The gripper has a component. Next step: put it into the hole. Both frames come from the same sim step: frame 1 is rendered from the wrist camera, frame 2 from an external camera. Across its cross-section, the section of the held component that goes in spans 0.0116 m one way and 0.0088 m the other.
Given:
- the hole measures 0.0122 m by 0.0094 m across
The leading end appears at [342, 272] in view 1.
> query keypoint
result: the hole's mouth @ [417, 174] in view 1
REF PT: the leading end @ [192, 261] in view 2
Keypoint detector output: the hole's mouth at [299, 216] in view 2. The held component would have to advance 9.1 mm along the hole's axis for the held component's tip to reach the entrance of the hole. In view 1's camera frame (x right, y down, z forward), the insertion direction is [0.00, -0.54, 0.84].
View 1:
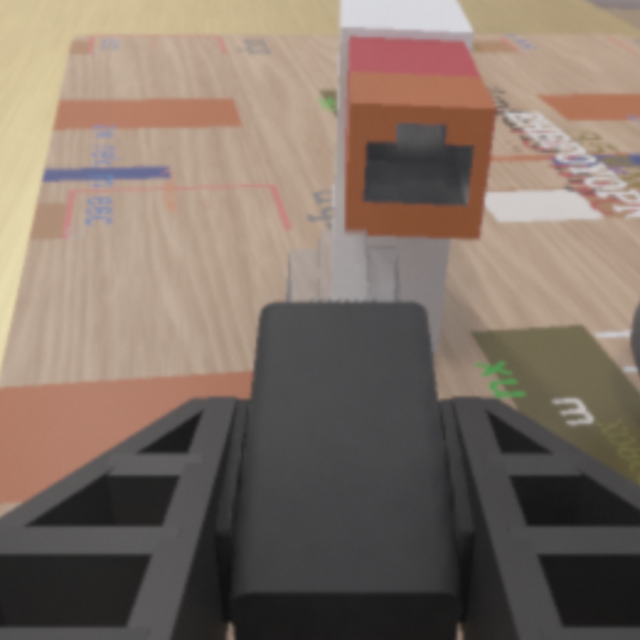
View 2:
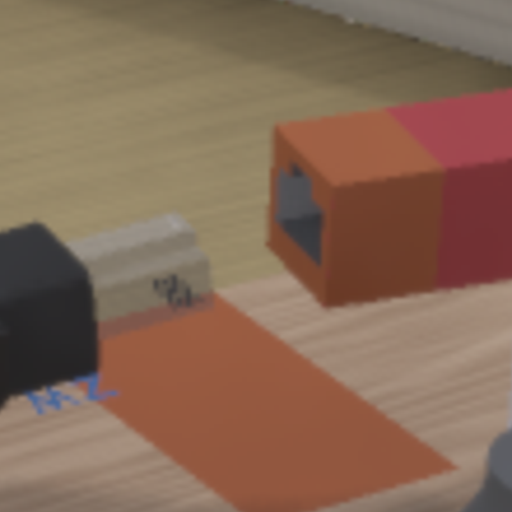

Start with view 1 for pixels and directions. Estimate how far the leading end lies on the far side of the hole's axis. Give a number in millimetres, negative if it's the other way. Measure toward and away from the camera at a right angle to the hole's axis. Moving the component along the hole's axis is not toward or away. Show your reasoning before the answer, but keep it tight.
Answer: View 1: leading end at [342, 272], hole at [417, 174]
View 2: leading end at [192, 261], hole at [299, 216]
Let g be the gap along the axis, d the offset away from view 1's camera, and s the offset to the right in view 1
s ≈ -9.4 mm
In view 1 it looks 8.7 mm out along the axis: 0.34 g + 0.93 d + 0.12 s = 8.7
In view 2 it looks 12.7 mm out along the axis: 0.92 g + 0.14 d - 0.36 s = 12.7
Solving: g = 9.0 mm, d = 7.3 mm
=> 7.3
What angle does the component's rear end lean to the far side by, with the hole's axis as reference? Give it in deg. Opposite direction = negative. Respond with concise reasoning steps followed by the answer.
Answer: Leading end at [342, 272]
30 mm back along its center line: [344, 462]
If it were straight, that would be at [342, 427]
The difference has a component of 37.2 px to the far side
At about 9.49 px/mm, that's 37.2 / 9.49 = 3.9 mm
Its rear end leans asin(3.9 / 30) = 7° that way, so its leading end points to the near side
=> 7
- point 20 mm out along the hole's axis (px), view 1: [431, 245]
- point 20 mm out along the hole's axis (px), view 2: [134, 241]
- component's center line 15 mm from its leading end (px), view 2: [71, 295]
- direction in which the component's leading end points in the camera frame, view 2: [0.95, -0.26, 0.18]
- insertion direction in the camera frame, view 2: [0.96, -0.14, 0.24]
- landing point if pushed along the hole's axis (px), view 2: [265, 250]
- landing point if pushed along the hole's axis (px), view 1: [343, 239]
